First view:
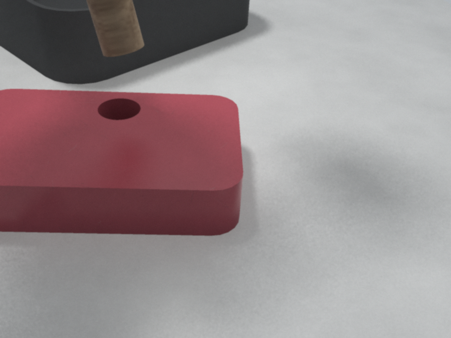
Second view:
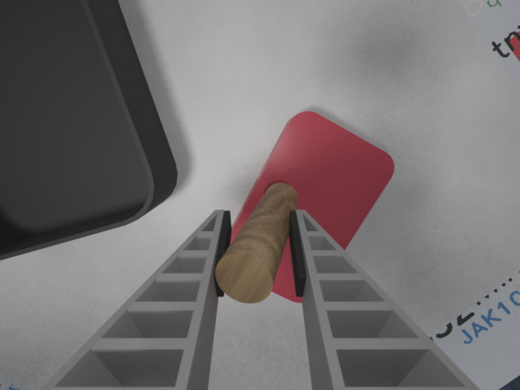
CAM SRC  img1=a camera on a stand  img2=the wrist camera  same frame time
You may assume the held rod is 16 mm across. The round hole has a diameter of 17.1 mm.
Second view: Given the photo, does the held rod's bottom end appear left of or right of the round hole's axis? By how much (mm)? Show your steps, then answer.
Tip at x=281, y=199, round hole at x=278, y=194
Gap along the axis ≈ 25.0 mm
Pushed straight in, it lands at x=278, y=188
Its miss has a component of 0.9 px left
Scale that way ≈ 1.77 px/mm
Offset = 0.9 / 1.77 = 0.5 mm
=> 0.5 mm left
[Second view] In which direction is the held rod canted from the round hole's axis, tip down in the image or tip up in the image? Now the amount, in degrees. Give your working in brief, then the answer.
Tip at x=281, y=199
50 mm back along its center line: x=253, y=259
If it were straight, that would be at x=295, y=240
The difference has a component of 21.7 px down in the image
At about 3.18 px/mm, that's 21.7 / 3.18 = 6.8 mm
Its rear end leans asin(6.8 / 50) = 8° that way, so its tip points up in the image
=> 8 degrees up
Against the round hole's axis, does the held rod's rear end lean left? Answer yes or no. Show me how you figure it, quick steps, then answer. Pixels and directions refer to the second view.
Tip at x=281, y=199
50 mm back along its center line: x=253, y=259
If it were straight, that would be at x=295, y=240
The difference has a component of 42.0 px left
At about 3.42 px/mm, that's 42.0 / 3.42 = 12.3 mm
Its rear end leans asin(12.3 / 50) = 14° that way, so its tip points right
=> Yes
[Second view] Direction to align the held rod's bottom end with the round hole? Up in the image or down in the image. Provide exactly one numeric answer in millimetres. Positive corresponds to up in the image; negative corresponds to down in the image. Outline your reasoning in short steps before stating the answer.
Tip at x=281, y=199, round hole at x=278, y=194
Gap along the axis ≈ 25.0 mm
Pushed straight in, it lands at x=278, y=188
Its miss has a component of 6.4 px up in the image
Scale that way ≈ 1.73 px/mm
Offset = 6.4 / 1.73 = 3.7 mm
=> -3.7
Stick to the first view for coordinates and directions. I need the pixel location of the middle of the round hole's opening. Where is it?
x=119, y=108
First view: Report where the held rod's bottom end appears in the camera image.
x=123, y=49
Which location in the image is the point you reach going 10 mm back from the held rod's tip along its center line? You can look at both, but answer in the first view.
x=116, y=23
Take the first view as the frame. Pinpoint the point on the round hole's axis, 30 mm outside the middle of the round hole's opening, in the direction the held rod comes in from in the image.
x=113, y=39
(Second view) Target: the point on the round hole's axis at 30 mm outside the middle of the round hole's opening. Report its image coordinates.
x=283, y=209
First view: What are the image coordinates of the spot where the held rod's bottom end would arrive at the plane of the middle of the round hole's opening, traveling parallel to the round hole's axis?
x=127, y=106
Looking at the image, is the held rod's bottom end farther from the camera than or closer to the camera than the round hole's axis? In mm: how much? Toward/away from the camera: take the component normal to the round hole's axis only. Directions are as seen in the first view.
1.6 mm farther
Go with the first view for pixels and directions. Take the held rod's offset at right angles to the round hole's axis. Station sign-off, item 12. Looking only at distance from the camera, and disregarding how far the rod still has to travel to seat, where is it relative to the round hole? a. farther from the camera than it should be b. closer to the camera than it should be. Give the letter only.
a
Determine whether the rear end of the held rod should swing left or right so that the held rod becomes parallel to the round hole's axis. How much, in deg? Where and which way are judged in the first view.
12 degrees right
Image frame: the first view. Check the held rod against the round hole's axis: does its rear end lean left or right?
Left
